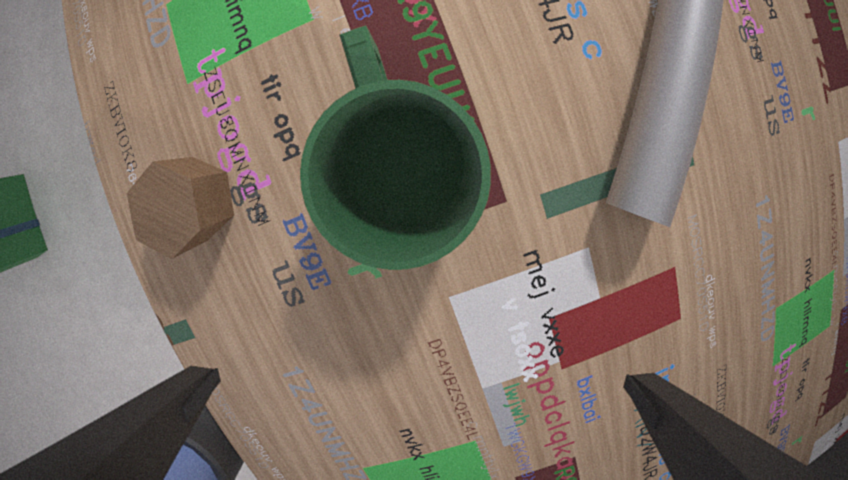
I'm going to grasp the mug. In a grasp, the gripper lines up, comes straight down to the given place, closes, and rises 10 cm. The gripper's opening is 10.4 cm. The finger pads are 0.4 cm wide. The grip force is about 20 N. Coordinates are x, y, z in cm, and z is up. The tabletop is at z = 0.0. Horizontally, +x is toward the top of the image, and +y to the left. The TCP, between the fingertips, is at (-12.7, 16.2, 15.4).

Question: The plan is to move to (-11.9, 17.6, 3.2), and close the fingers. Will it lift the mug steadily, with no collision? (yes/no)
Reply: no

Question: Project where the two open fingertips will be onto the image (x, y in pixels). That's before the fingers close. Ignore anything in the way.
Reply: (299, 238) and (498, 241)

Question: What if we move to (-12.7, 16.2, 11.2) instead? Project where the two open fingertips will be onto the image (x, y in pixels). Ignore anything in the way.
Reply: (272, 311) and (573, 315)

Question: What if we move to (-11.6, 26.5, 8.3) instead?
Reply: (106, 255) and (296, 263)

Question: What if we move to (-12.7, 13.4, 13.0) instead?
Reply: (342, 338) and (667, 332)

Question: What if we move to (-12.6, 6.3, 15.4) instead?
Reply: (609, 374) and (838, 337)
